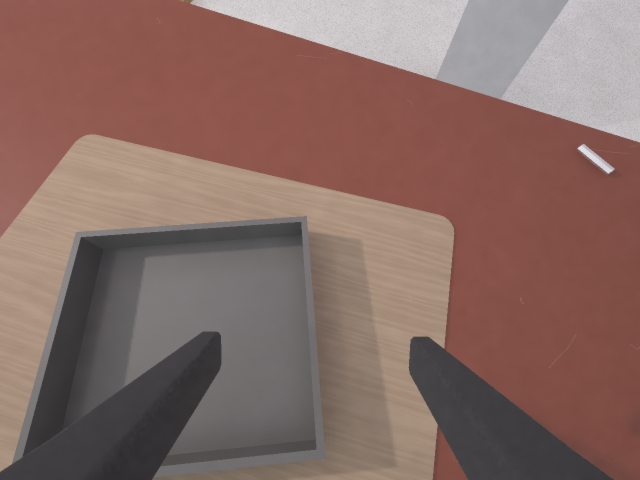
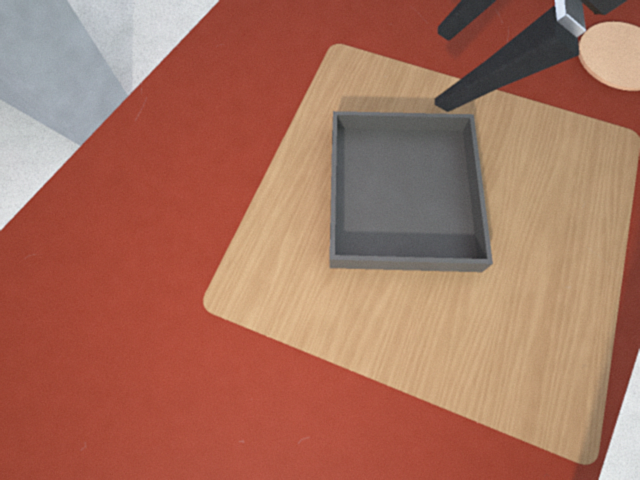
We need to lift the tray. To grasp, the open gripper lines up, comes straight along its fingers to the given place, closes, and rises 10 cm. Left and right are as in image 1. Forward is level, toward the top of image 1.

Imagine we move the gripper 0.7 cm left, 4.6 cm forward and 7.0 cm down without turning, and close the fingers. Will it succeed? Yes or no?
Yes

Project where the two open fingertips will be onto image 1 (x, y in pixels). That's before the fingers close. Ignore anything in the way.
(251, 280) and (357, 282)

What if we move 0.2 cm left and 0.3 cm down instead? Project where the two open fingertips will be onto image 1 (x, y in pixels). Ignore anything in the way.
(217, 350) and (401, 354)

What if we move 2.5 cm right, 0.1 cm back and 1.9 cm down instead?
(294, 353) and (455, 357)

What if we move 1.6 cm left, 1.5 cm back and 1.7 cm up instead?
(141, 402) and (379, 407)

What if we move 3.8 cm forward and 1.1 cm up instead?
(226, 241) and (405, 246)
